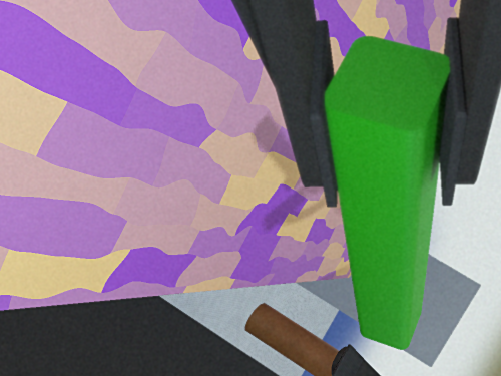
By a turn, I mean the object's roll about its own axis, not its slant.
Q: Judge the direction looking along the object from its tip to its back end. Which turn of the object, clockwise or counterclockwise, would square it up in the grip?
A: clockwise

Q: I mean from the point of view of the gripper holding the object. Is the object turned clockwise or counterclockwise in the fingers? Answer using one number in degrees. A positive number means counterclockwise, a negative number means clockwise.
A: -20.8
